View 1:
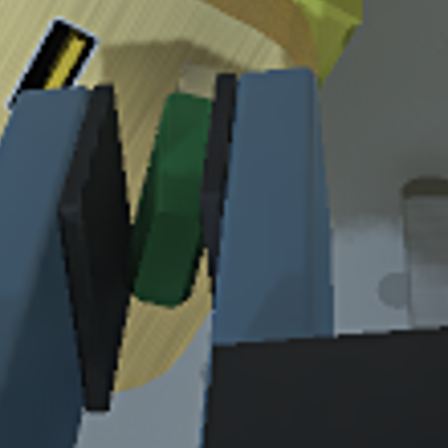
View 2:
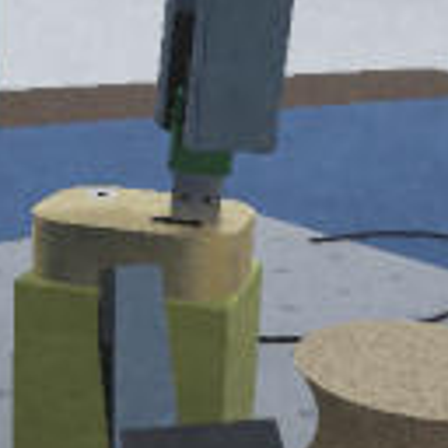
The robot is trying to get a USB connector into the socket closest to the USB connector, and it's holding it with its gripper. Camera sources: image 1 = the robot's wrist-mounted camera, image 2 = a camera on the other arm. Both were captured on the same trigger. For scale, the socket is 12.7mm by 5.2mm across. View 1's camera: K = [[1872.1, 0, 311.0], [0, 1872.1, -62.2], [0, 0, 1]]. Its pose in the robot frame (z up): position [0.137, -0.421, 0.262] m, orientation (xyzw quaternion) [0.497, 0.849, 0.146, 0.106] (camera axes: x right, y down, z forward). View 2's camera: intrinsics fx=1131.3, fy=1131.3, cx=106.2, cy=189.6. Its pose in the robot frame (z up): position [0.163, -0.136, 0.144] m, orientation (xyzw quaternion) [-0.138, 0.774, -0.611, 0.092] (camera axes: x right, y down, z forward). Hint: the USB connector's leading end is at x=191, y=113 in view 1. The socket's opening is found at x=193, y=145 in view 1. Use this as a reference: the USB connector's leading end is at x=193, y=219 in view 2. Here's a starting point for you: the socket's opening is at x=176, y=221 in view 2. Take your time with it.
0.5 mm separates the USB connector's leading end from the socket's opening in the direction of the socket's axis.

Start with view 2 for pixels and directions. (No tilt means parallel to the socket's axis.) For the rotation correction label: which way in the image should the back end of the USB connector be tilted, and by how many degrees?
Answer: Left, 3°

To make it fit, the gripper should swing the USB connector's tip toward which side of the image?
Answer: Right

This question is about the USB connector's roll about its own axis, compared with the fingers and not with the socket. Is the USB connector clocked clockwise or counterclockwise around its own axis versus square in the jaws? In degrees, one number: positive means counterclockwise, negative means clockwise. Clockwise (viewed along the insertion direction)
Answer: -20

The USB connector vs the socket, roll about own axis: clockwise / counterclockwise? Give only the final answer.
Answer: Counterclockwise

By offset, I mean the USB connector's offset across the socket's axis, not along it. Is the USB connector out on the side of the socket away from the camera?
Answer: Yes

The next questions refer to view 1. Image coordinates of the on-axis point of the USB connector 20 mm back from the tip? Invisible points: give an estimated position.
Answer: x=178, y=189

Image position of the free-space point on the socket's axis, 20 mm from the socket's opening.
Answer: x=175, y=233

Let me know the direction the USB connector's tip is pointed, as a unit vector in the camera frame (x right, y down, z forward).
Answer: [0.00, -0.30, 0.95]

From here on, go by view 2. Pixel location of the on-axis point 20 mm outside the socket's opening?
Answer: x=179, y=140

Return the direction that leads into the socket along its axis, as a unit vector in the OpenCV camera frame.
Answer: [-0.03, 0.97, 0.24]

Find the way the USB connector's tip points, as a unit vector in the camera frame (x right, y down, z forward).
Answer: [-0.09, 0.96, 0.26]

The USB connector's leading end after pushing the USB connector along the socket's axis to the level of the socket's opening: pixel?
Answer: x=193, y=221

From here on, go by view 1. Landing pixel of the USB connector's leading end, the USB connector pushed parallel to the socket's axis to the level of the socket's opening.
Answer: x=191, y=111
